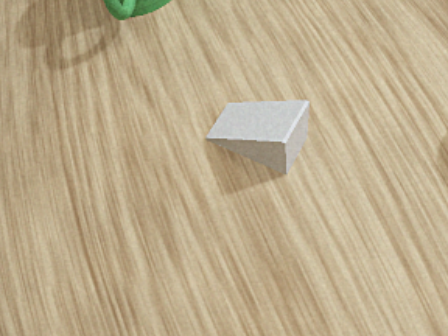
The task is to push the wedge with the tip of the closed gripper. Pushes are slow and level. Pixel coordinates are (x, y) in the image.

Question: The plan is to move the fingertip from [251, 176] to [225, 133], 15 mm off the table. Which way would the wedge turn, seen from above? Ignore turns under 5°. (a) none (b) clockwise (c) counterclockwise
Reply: b
